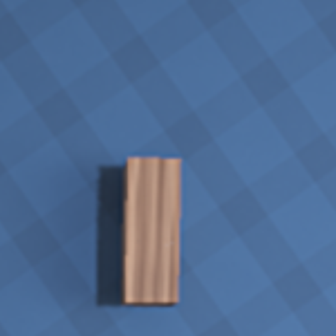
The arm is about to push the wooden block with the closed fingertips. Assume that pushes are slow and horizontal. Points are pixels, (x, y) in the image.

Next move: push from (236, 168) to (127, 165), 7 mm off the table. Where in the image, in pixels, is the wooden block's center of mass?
(150, 234)

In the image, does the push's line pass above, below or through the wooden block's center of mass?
Above it

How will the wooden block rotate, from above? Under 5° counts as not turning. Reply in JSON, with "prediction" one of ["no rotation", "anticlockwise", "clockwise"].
{"prediction": "anticlockwise"}
